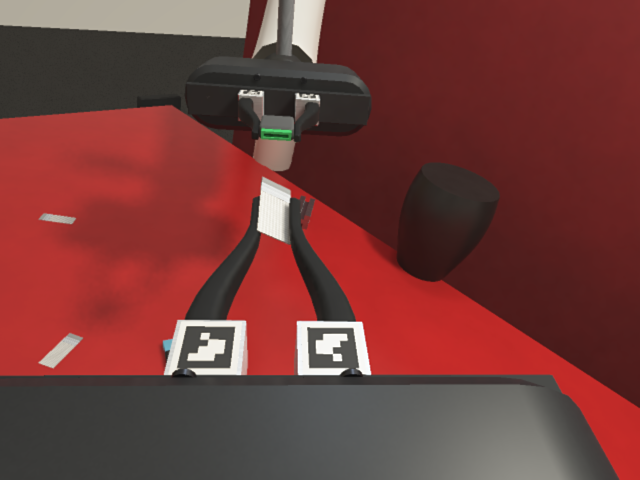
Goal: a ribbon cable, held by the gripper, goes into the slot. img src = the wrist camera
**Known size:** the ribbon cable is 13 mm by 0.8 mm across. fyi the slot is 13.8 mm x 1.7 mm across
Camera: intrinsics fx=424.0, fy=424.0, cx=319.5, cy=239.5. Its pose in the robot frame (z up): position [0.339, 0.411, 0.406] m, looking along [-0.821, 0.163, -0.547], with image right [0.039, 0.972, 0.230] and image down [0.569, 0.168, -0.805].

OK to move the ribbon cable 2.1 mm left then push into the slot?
Not yet. Tilt the ribbon cable's tail end 10° towards the camera, pivoting on its tip. Twist it 27° counterclockwise, as seen from its tail end. Then make that move, and push it straight in.
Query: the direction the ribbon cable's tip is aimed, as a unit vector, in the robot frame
[-1.00, -0.04, 0.08]
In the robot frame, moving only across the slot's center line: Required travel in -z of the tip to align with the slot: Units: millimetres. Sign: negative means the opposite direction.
0.3
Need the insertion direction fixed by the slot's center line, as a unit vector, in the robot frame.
[-1.00, 0.00, -0.09]
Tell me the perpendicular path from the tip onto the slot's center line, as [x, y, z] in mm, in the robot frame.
[0.0, -2.1, -0.3]
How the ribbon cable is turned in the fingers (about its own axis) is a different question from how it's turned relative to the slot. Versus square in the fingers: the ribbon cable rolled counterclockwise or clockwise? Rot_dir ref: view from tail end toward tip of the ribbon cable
clockwise
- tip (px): [276, 184]
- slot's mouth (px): [276, 136]
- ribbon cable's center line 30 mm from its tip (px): [274, 228]
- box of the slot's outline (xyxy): [263, 133, 288, 138]
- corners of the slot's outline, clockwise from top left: [263, 133], [288, 135], [288, 138], [263, 136]
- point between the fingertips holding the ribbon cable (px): [276, 200]
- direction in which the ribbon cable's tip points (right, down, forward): [-0.06, -0.64, 0.77]
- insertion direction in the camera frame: [-0.06, -0.49, 0.87]
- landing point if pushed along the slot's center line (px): [279, 136]
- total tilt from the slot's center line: 10°
